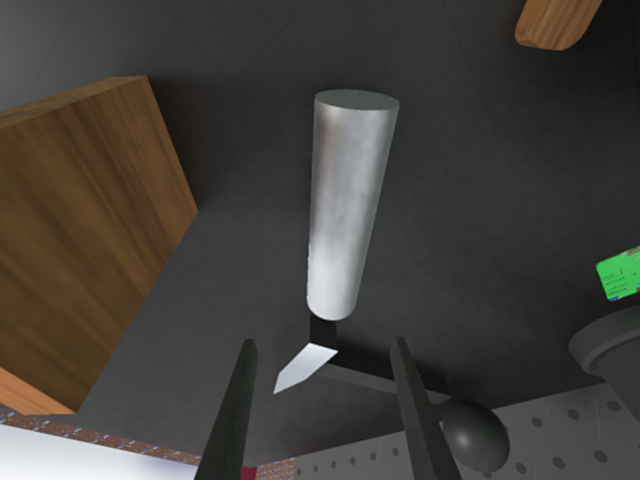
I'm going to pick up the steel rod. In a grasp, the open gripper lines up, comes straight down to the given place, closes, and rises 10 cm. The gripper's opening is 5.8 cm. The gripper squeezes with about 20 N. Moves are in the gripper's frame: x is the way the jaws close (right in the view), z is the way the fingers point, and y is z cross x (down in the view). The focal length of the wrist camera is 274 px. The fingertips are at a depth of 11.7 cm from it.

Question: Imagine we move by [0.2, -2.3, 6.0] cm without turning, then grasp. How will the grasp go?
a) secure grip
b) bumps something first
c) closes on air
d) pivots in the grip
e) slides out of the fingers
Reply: a

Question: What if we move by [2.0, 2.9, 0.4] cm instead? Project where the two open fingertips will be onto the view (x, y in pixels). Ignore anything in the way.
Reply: [307, 369] and [422, 367]

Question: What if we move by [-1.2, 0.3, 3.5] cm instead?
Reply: [245, 289] and [354, 287]

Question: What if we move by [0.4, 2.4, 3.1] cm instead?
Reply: [279, 318] and [381, 316]
